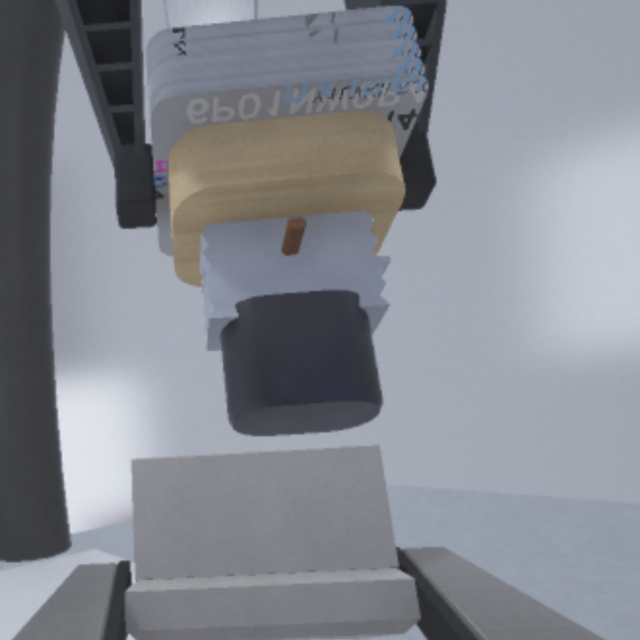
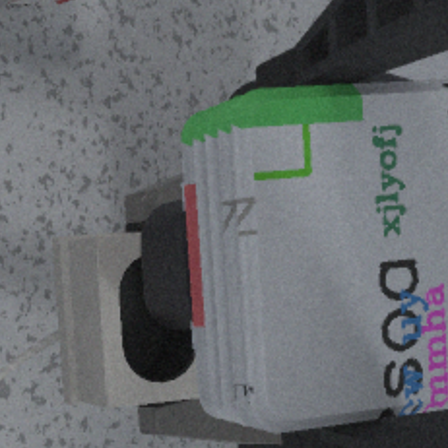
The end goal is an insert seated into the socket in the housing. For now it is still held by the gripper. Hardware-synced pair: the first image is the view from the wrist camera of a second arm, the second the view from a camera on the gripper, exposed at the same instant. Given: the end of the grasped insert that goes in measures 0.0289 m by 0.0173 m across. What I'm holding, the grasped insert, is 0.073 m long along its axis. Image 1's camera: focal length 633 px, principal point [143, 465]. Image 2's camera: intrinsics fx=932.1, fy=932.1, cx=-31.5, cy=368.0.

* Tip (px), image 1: [305, 420]
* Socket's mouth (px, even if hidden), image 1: [246, 474]
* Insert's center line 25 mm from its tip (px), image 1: [289, 303]
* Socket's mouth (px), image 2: [159, 317]
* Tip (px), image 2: [175, 266]
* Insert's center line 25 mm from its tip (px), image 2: [231, 262]
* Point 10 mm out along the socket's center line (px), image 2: [177, 318]
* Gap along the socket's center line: 10 mm
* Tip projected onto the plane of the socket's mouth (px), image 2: [157, 267]
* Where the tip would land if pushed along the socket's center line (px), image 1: [311, 470]

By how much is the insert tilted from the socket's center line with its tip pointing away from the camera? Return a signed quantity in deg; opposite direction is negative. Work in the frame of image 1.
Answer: 1

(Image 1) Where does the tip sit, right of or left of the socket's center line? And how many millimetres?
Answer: 12 mm right

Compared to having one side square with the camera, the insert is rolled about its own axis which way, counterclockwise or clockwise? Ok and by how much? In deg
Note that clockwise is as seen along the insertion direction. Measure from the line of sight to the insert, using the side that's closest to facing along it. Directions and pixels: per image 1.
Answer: 13° counterclockwise

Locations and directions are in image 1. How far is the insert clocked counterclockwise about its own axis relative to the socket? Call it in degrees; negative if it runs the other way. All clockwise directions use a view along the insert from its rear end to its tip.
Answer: 1

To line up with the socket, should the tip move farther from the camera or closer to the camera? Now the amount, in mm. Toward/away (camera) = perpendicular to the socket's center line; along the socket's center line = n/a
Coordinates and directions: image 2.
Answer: 0 mm

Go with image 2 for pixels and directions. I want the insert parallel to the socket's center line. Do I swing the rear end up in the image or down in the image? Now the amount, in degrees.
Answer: 1° up

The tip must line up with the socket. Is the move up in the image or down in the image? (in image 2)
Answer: Down

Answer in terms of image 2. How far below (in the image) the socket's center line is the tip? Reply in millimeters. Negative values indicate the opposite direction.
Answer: -12
